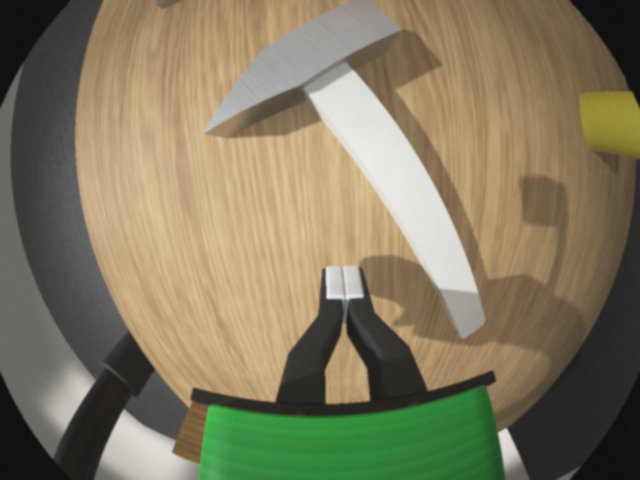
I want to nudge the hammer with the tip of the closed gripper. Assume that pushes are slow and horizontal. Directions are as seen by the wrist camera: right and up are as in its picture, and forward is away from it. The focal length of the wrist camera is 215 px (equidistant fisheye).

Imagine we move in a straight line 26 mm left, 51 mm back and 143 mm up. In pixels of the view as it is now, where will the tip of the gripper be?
(293, 10)

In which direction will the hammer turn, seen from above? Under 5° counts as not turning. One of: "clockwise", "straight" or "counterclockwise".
clockwise

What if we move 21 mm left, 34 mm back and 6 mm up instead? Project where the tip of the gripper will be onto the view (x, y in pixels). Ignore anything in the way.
(296, 285)

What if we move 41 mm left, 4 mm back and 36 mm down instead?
(270, 342)

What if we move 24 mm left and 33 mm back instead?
(289, 297)
